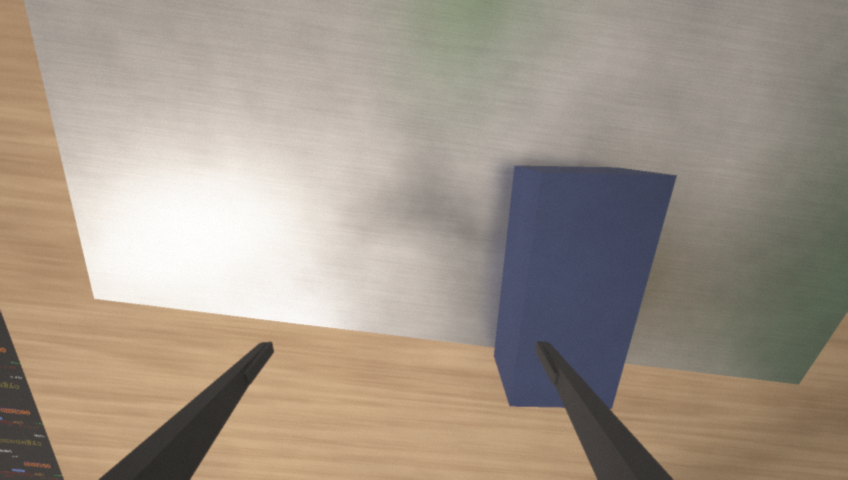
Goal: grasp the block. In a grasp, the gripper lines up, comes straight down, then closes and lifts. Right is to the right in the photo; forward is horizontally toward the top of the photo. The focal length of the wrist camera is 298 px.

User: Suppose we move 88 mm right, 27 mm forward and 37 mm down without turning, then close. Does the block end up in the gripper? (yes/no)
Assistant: yes

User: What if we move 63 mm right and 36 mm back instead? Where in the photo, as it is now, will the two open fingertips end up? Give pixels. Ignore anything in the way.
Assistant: [424, 414] and [666, 414]

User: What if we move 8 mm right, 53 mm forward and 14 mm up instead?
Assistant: [249, 236] and [595, 234]

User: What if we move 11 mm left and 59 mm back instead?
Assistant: [270, 449] and [497, 449]

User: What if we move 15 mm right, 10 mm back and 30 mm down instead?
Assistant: [332, 325] and [541, 324]
